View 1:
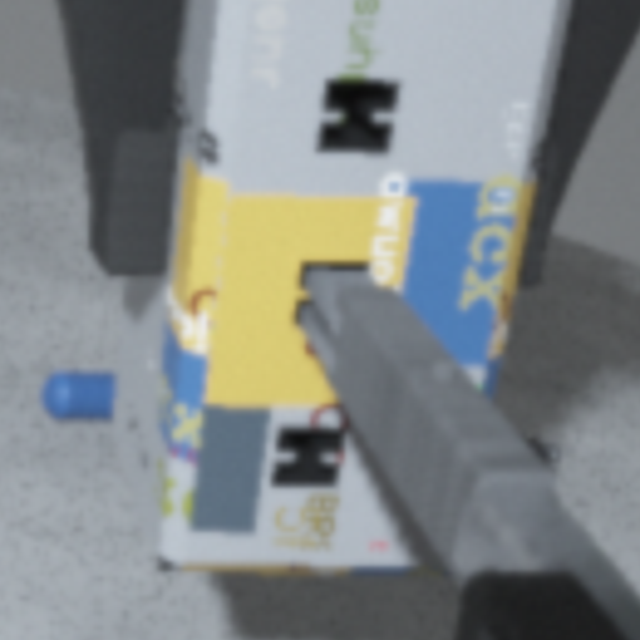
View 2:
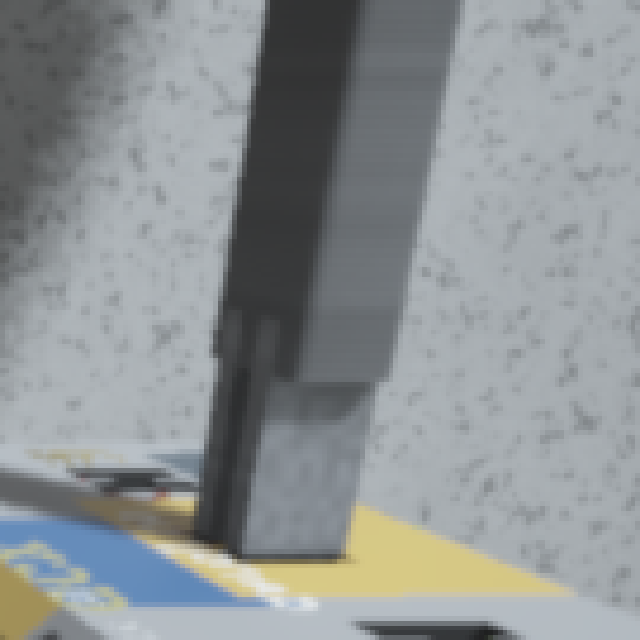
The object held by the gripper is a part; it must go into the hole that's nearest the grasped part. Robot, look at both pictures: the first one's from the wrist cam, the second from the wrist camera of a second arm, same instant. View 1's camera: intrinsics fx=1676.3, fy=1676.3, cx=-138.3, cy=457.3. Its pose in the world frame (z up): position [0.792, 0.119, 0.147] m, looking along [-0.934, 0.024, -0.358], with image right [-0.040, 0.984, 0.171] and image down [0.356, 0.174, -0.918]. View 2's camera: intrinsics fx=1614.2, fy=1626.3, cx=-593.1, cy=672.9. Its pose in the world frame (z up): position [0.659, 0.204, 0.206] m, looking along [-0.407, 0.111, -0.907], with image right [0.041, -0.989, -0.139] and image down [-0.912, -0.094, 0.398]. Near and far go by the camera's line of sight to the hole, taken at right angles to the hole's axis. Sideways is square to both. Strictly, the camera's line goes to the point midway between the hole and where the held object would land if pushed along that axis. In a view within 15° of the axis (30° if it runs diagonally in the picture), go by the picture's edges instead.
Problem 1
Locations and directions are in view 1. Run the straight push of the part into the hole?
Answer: Yes. It's lined up and straight, so slide it straight in.
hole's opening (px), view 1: (331, 295)
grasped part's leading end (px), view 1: (332, 297)
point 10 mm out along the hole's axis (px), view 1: (358, 332)
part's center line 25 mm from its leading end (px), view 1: (408, 399)
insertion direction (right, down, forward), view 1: [0.00, -0.43, 0.90]
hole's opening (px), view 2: (267, 546)
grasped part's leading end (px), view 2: (265, 543)
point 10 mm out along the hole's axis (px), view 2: (298, 372)
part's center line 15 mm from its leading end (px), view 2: (311, 277)
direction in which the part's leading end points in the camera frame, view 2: [0.01, 0.94, 0.33]
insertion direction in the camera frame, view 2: [0.00, 0.94, 0.33]
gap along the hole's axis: 0.2 mm
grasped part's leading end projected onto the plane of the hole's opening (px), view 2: (265, 545)
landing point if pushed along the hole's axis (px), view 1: (331, 296)
